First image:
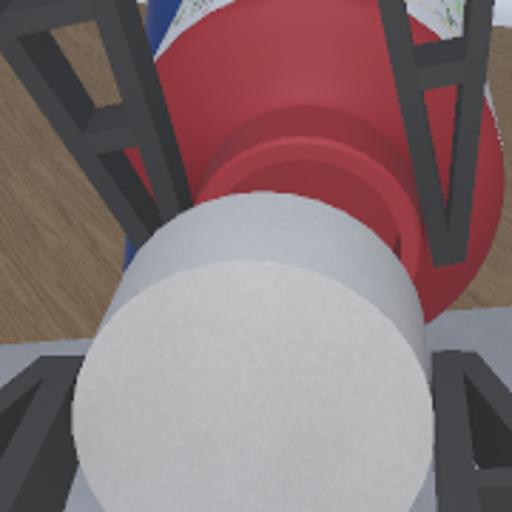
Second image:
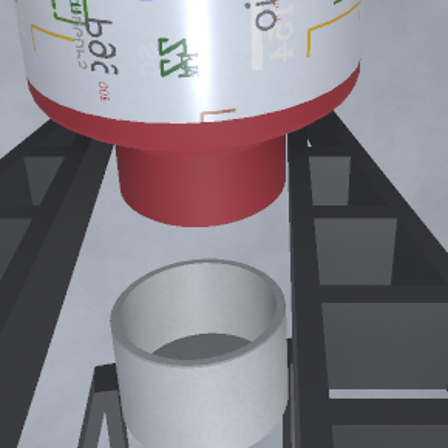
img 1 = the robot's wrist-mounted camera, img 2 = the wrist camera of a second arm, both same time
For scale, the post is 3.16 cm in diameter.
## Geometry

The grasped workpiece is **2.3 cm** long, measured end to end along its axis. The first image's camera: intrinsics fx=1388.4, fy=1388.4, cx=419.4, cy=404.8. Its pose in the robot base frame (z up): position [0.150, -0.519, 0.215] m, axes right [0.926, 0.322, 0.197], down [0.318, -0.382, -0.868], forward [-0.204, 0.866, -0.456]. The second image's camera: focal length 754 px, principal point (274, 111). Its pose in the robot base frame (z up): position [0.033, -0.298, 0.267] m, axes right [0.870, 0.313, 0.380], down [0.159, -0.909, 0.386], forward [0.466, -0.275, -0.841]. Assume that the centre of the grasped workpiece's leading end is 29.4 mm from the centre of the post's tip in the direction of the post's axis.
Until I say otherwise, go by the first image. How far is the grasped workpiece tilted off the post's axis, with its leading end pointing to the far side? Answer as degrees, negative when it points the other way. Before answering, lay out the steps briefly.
Leading end at (269, 343)
20 mm back along its center line: (256, 418)
If it were straight, that would be at (255, 431)
The difference has a component of 12.9 px to the near side
At about 8.37 px/mm, that's 12.9 / 8.37 = 1.5 mm
Its tail end leans asin(1.5 / 20) = 4° that way, so its leading end points to the far side
Answer: +4
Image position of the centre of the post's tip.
(305, 251)
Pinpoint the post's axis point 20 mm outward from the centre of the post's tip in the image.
(297, 317)
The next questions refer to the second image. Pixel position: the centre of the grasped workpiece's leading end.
(198, 306)
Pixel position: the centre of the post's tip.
(203, 181)
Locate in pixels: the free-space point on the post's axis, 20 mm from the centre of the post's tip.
(208, 265)
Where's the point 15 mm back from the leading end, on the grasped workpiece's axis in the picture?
(203, 364)
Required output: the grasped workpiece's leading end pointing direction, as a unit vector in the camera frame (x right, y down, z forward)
[-0.03, -0.93, -0.38]
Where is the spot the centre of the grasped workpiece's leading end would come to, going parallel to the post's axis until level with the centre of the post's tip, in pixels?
(190, 186)
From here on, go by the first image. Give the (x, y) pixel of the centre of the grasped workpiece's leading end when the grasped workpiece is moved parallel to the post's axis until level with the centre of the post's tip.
(284, 243)
